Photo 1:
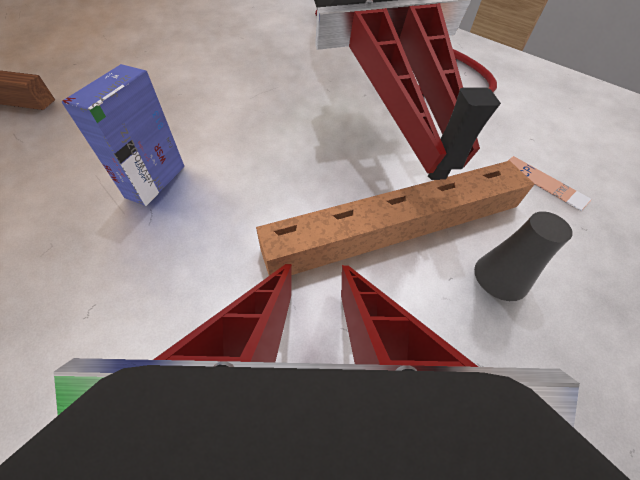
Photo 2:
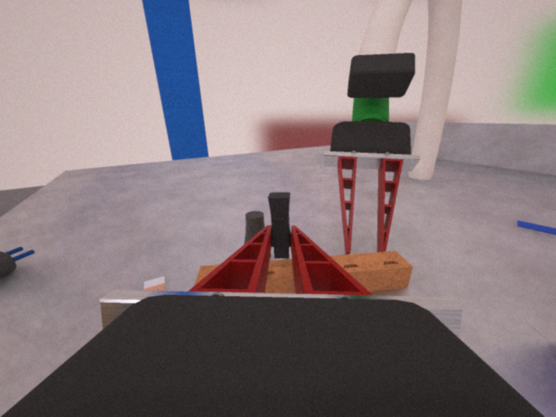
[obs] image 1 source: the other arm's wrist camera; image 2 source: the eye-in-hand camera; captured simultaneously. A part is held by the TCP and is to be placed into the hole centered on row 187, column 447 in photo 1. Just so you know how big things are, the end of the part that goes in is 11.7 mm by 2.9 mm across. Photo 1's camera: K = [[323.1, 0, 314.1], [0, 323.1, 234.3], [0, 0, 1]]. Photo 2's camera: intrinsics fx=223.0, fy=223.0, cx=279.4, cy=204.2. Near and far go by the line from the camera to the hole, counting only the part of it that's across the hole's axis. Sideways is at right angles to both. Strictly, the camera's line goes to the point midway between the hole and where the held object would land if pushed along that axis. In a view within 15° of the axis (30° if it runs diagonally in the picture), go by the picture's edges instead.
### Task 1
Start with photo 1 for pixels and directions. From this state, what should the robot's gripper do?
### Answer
Tilt the part's upper end 3° to the left, pivoting on its bottom. Twist it 13° anticlockwise, as seen from its upper end. Move the part 6.9 mm to the right and 9.9 mm further from the camera. Then slide it straight in.
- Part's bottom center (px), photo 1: (437, 178)
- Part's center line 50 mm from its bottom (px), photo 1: (479, 96)
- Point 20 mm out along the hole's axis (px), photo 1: (459, 161)
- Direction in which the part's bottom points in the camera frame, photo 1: [-0.06, 0.57, 0.82]
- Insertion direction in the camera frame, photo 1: [-0.02, 0.60, 0.80]
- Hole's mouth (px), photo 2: (267, 272)
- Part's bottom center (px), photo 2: (282, 257)
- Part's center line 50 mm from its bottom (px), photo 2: (279, 195)
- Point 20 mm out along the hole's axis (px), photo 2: (266, 250)
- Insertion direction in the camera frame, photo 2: [0.01, 0.93, 0.37]
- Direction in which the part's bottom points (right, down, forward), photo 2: [0.04, 0.94, 0.33]
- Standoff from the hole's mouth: 12.1 mm
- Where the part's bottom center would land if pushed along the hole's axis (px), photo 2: (282, 270)
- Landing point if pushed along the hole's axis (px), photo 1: (431, 193)

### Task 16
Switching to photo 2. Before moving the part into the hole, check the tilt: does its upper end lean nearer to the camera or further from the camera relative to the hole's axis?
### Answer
Further
